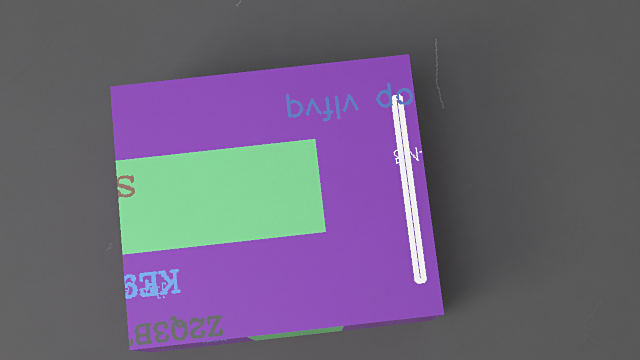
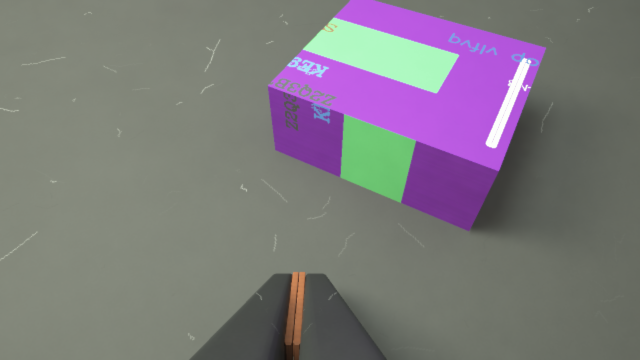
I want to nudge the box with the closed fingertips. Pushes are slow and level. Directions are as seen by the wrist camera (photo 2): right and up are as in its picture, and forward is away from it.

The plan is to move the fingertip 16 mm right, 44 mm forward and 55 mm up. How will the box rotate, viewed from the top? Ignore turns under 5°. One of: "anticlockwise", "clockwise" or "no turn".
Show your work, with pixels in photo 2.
The push goes from (299, 280) to (341, 130).
In photo 2, it goes mostly up.
The center of mass is at (406, 100). Projected to the push's height, it's at (403, 115).
The push's line passes left of the center of mass.
Pushing up, left of the center of mass, turns it clockwise.
Answer: clockwise
